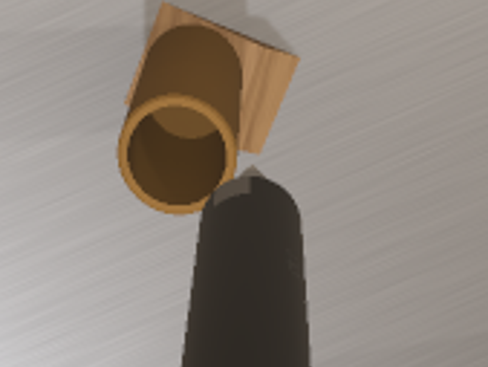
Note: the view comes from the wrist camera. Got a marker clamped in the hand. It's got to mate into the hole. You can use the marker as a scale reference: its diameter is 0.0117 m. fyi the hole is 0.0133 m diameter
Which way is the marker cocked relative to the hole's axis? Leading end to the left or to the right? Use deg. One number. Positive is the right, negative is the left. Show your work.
Leading end at (252, 169)
50 mm back along its center line: (248, 301)
If it were straight, that would be at (248, 301)
The difference has a component of 0.0 px to the left
At about 10.0 px/mm, that's 0.0 / 10.0 = 0.0 mm
Its back end leans asin(0.0 / 50) = 0° that way
=> 0
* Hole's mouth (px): (177, 156)
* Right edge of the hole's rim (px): (226, 156)
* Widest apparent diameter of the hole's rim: 102 px
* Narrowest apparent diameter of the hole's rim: 97 px
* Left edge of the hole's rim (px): (127, 156)
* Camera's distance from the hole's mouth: 21.6 cm
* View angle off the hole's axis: 15 degrees
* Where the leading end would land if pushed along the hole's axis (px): (253, 150)
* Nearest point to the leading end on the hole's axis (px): (173, 176)
